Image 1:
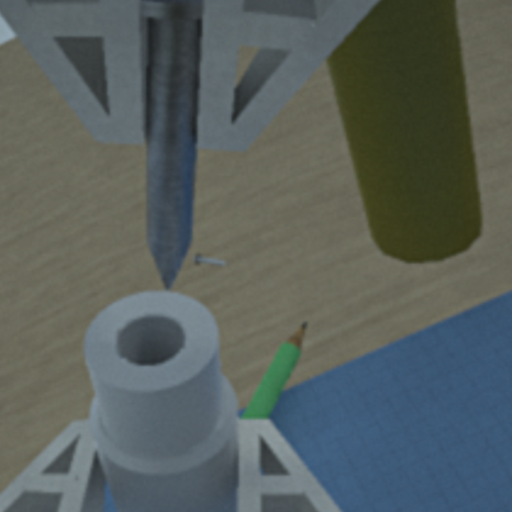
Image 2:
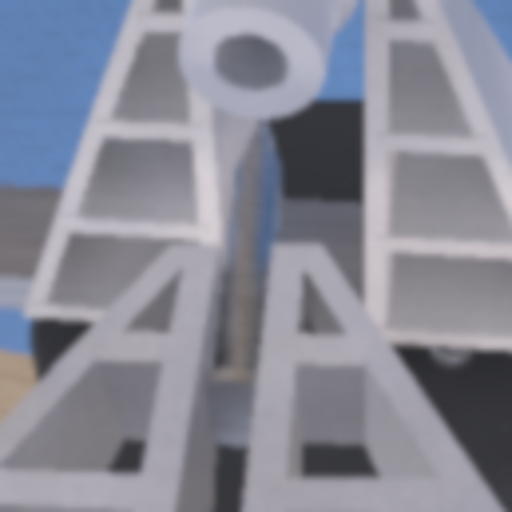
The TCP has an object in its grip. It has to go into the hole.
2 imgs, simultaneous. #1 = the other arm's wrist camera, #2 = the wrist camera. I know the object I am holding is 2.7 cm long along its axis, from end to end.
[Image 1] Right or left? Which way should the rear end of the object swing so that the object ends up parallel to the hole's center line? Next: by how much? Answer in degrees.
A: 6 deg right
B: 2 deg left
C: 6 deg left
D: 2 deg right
C

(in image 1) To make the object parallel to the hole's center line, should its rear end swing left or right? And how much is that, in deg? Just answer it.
Left, 6 deg

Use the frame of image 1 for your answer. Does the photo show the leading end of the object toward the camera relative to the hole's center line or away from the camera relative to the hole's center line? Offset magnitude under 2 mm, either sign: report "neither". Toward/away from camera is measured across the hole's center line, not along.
neither
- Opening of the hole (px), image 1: (150, 338)
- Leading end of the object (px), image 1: (168, 288)
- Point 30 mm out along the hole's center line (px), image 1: (103, 24)
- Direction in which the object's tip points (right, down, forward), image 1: [-0.09, 0.57, 0.82]
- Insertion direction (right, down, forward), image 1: [0.01, 0.57, 0.82]
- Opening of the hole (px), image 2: (250, 64)
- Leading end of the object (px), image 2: (263, 121)
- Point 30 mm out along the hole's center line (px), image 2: (170, 371)
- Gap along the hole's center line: 0.0063 m
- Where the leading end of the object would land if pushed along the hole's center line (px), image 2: (277, 67)
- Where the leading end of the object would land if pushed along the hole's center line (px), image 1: (174, 339)
